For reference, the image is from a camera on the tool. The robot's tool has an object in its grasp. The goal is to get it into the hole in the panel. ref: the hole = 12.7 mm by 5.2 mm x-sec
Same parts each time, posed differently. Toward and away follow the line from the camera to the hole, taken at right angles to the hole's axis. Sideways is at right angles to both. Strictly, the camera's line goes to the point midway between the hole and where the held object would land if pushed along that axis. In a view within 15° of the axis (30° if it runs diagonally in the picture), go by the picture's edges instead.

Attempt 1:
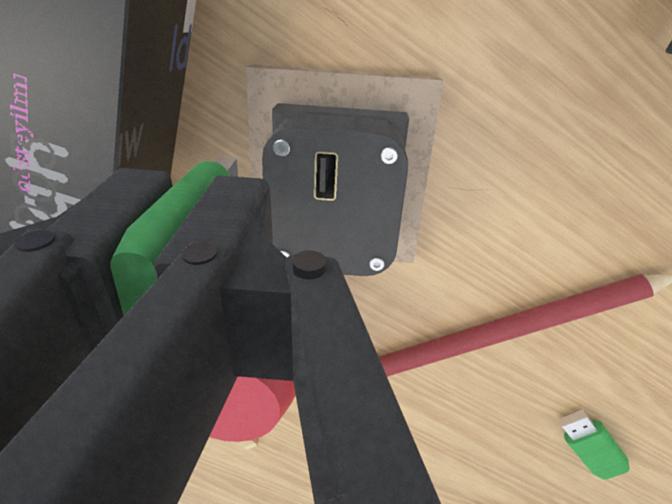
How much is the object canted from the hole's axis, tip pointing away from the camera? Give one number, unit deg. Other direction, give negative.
-1

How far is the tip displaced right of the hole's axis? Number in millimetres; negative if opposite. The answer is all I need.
-21.1

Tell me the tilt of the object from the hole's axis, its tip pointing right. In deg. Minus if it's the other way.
-1

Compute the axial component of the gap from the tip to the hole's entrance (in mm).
6.8 mm

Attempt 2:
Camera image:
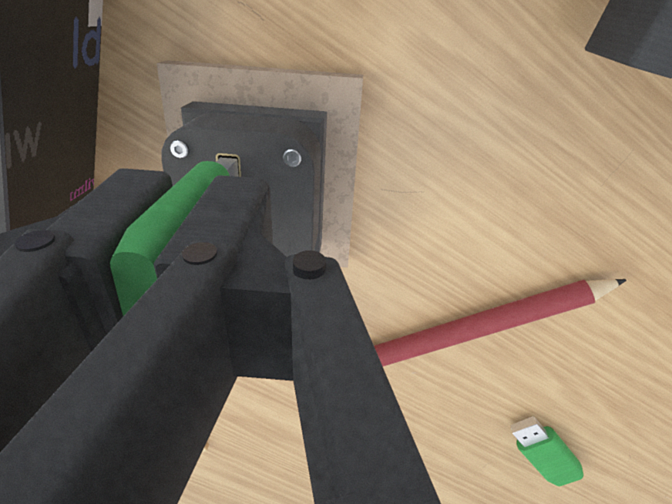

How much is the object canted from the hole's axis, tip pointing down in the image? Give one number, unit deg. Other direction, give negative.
0

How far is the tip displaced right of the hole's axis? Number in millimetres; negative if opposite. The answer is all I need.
0.2

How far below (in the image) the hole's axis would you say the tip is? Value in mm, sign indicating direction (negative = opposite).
0.2

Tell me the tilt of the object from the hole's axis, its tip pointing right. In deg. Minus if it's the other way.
0

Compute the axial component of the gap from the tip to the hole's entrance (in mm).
0.2 mm

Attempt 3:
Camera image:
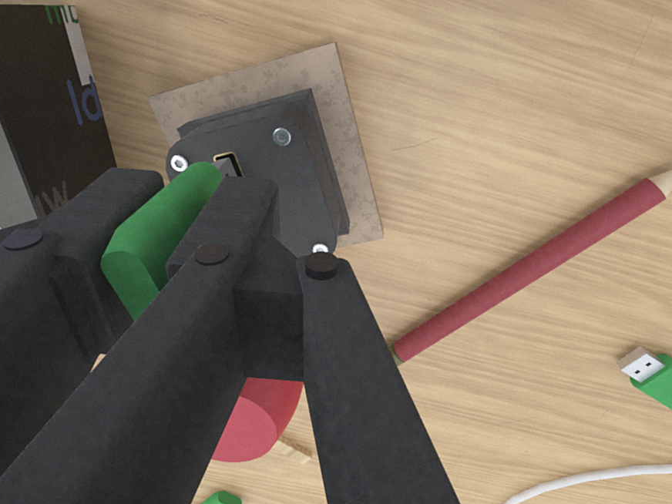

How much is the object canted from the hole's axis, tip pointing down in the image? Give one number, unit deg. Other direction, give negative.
0

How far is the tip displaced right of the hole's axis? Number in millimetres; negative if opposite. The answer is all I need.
0.0

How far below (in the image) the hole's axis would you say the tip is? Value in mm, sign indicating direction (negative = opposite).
0.0

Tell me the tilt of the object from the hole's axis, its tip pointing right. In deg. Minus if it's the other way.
0

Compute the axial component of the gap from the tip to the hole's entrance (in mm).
2.5 mm

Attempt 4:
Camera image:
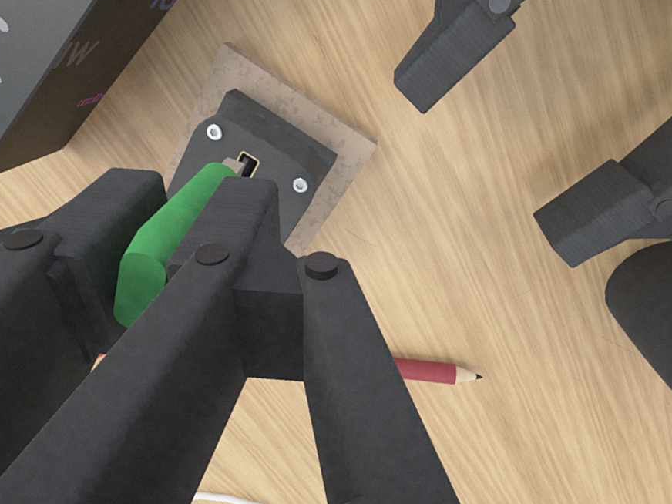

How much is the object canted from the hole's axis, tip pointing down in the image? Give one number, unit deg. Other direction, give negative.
-2

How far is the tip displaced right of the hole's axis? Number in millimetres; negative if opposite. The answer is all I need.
2.6

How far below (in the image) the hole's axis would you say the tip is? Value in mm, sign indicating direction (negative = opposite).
-3.6

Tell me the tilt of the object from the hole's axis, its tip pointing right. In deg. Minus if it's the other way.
-2

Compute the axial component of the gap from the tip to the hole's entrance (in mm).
15.7 mm
